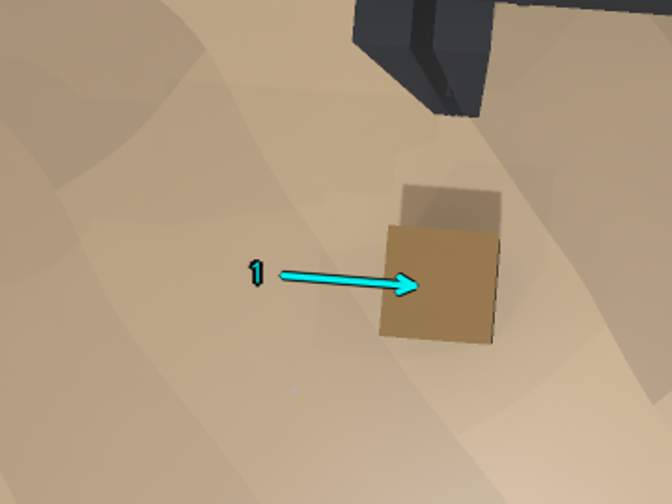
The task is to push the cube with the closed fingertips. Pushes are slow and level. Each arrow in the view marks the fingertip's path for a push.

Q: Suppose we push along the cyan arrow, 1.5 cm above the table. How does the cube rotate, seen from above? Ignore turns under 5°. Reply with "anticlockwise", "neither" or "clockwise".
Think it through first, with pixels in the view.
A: The push goes from [283, 275] to [413, 285].
In the view, it goes mostly right.
The center of mass is at [444, 288].
The push's line passes through the center of mass.
Pushing right, through the center of mass, slides it with almost no turn.
Answer: neither
